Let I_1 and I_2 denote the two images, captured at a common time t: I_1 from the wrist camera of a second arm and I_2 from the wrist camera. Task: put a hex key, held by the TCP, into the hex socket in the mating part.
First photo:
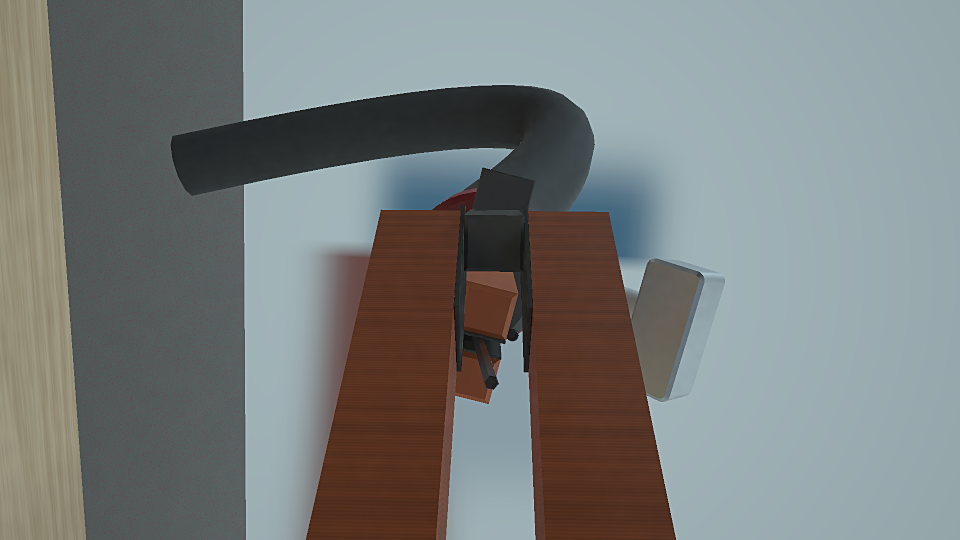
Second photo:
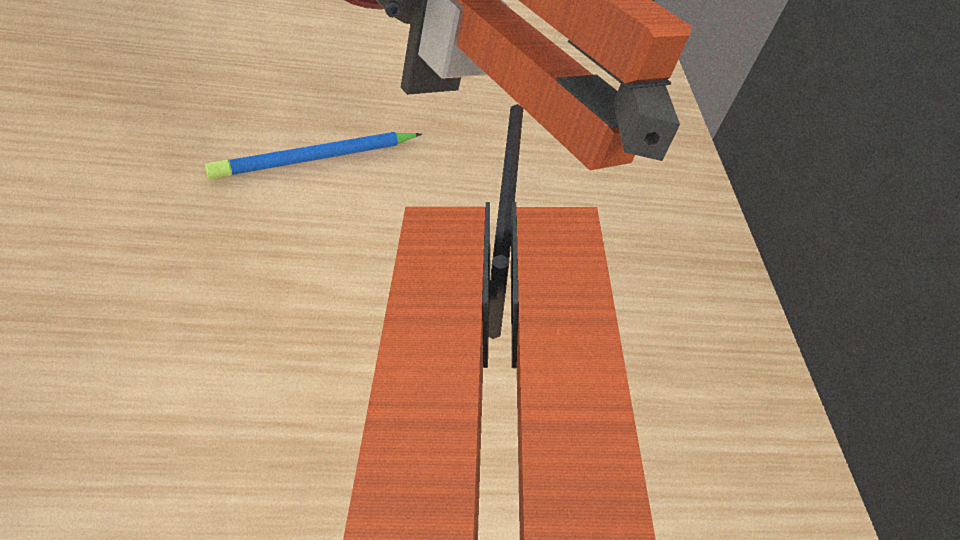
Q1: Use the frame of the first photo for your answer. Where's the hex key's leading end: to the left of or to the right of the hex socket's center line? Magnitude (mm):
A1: 0 mm
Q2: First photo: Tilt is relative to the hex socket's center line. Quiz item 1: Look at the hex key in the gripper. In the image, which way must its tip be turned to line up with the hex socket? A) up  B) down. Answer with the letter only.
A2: B
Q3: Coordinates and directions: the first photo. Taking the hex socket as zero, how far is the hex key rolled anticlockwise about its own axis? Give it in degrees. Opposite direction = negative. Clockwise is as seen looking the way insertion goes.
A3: 9.6
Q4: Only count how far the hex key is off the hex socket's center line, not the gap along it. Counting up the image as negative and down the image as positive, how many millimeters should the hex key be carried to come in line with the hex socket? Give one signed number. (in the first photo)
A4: -30 mm
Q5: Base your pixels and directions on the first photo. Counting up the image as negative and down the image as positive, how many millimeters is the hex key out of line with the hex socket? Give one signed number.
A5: +30 mm
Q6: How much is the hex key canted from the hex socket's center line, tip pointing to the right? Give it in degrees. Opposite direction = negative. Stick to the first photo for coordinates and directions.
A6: 5.0
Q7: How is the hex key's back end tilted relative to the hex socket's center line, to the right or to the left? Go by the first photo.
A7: Left
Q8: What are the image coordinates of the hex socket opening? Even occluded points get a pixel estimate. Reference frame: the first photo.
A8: (494, 233)
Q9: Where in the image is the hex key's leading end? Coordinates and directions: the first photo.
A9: (491, 382)
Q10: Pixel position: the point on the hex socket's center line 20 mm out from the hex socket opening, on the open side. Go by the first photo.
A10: (494, 226)
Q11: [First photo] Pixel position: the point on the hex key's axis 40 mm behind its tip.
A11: (478, 341)
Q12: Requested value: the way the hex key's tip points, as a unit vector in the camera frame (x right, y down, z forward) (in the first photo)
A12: [0.06, 0.10, -0.99]
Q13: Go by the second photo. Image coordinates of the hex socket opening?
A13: (651, 138)
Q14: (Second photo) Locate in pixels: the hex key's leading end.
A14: (516, 110)
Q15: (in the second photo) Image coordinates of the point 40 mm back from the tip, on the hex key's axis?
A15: (503, 239)
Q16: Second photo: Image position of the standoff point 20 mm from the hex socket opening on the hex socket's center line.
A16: (667, 191)
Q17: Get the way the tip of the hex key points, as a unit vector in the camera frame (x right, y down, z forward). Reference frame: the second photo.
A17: [0.10, -0.71, 0.69]
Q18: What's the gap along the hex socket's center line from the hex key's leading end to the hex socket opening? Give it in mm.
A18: 1 mm
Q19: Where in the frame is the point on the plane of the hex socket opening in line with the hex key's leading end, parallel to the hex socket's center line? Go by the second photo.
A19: (516, 108)
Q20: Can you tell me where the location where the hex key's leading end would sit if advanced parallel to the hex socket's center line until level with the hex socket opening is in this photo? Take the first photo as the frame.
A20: (491, 384)
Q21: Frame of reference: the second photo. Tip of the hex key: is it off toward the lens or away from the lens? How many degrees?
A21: Toward the lens, 3.6°
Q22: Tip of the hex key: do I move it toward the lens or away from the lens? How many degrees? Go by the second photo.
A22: Away from the lens, 3.6°
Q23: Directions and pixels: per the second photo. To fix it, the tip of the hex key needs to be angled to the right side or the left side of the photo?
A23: It needs to be angled to the left side.
